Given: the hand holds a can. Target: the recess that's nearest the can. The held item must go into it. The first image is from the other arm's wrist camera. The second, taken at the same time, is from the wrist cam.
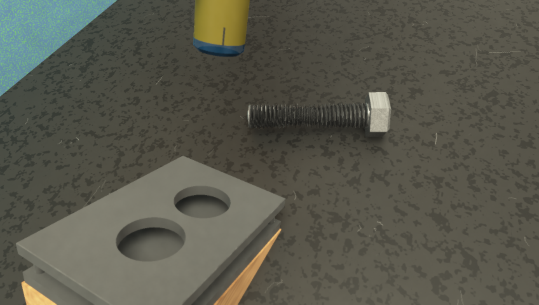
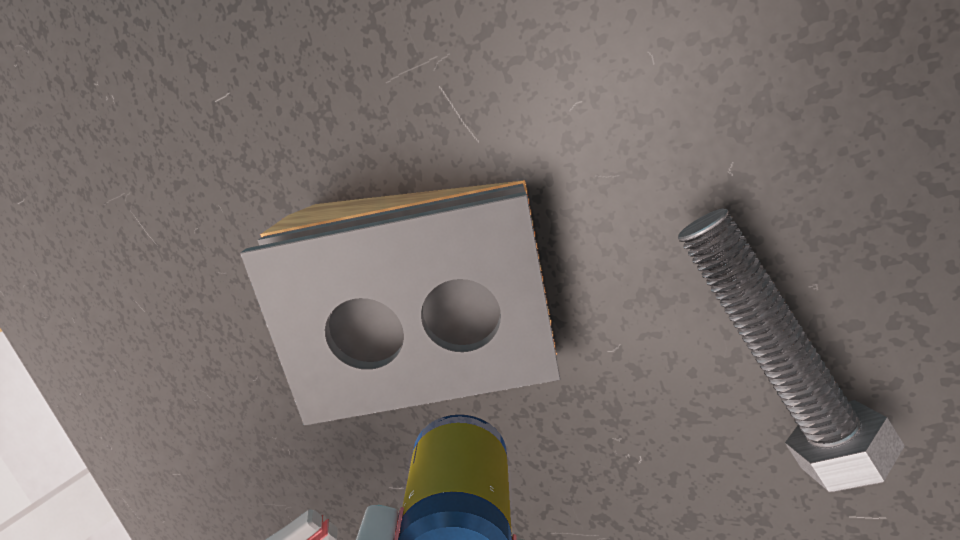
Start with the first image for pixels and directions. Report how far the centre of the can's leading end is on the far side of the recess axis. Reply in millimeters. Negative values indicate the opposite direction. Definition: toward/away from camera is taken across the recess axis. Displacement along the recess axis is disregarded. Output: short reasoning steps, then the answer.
The first image: leading end at (218, 51), recess at (202, 200)
The second image: leading end at (460, 449), recess at (460, 316)
Let g be the gap along the axis, d the offset away from the first image's camera, and s the offset to the right in the first image
s ≈ 2.5 mm
In the first image it looks 73.9 mm out along the axis: 0.82 g + 0.58 d = 73.9
In the second image it looks 35.5 mm out along the axis: 0.41 g - 0.72 d + 0.56 s = 35.5
Solving: g = 88.1 mm, d = 2.8 mm
=> 2.8
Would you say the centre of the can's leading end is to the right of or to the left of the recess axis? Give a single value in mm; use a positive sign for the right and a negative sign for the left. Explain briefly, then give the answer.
Leading end at (218, 51), recess at (202, 200)
Gap along the axis ≈ 88.4 mm
Pushed straight in, it lands at (206, 198)
Its miss has a component of 4.2 px to the right
Scale that way ≈ 1.68 px/mm
Offset = 4.2 / 1.68 = 2.5 mm
=> 2.5
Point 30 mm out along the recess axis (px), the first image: (205, 157)
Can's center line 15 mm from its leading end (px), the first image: (221, 19)
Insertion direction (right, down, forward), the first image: [-0.15, 0.87, 0.47]
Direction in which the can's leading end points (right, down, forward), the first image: [-0.15, 0.87, 0.47]
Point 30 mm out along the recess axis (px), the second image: (457, 349)
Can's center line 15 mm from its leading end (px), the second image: (457, 488)
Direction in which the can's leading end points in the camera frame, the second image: [0.00, -0.34, 0.94]
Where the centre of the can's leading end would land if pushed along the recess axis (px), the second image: (469, 316)
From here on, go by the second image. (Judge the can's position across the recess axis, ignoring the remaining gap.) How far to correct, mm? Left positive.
3.6 mm
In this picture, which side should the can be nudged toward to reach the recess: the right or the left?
It should be nudged toward the left.
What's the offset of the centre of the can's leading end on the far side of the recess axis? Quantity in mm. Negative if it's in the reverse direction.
-0.6
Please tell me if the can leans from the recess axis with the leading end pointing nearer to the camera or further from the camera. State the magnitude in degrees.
0°
